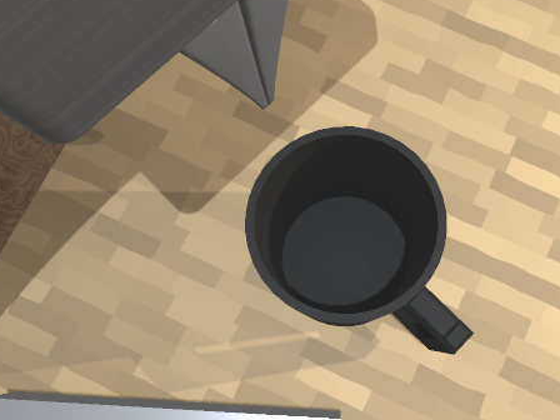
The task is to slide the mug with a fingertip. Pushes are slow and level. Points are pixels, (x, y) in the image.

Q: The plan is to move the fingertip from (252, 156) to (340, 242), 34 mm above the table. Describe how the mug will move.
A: It slides along with almost no turn.
